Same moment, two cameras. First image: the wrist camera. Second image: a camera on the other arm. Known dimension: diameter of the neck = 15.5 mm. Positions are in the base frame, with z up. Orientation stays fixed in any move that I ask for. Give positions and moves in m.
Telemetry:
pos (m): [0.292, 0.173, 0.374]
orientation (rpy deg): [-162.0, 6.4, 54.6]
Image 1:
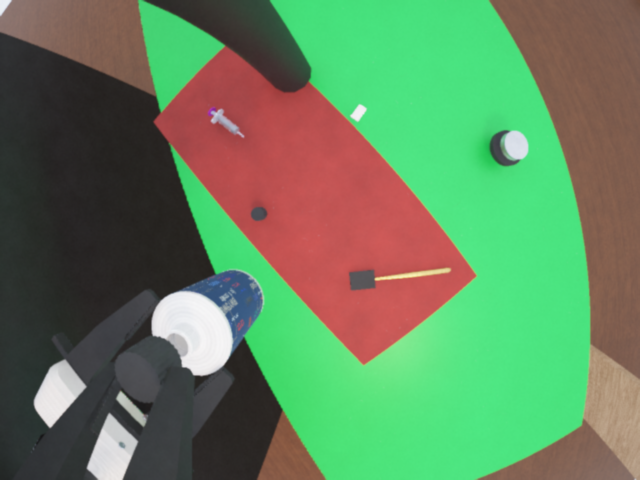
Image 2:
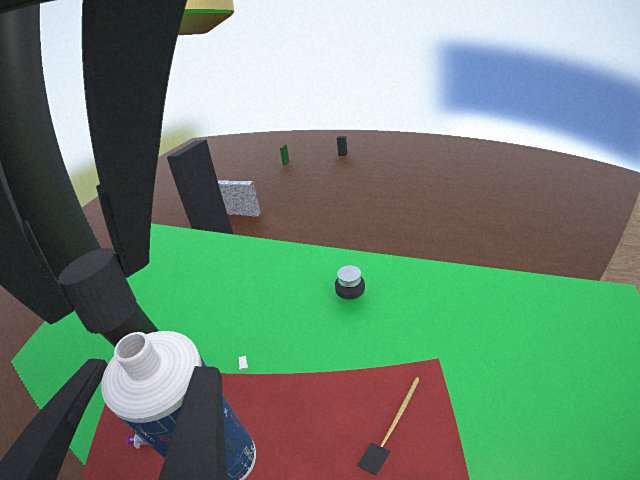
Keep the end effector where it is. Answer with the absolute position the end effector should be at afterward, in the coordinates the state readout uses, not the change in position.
[0.292, 0.173, 0.374]
